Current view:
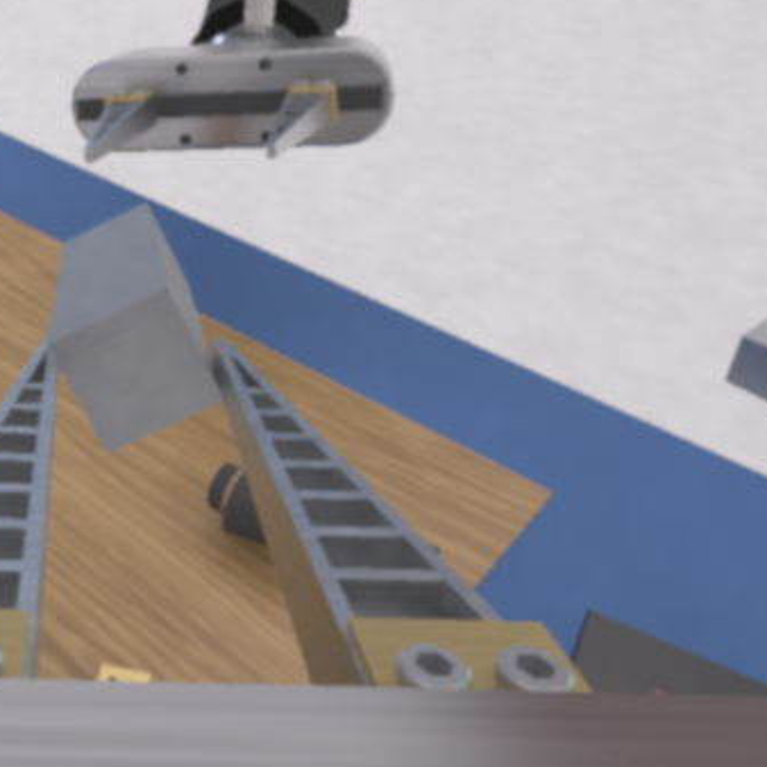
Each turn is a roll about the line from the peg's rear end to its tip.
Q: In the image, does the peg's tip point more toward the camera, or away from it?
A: Away
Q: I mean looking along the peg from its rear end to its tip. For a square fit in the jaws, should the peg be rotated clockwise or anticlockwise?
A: Clockwise
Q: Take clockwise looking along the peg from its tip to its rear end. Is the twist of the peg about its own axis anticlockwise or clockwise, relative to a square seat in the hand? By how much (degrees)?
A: Clockwise, 28 degrees
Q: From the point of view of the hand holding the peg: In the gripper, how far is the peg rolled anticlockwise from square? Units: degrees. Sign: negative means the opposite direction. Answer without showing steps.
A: 28
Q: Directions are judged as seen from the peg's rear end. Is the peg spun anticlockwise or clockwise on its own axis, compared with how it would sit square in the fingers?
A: Anticlockwise
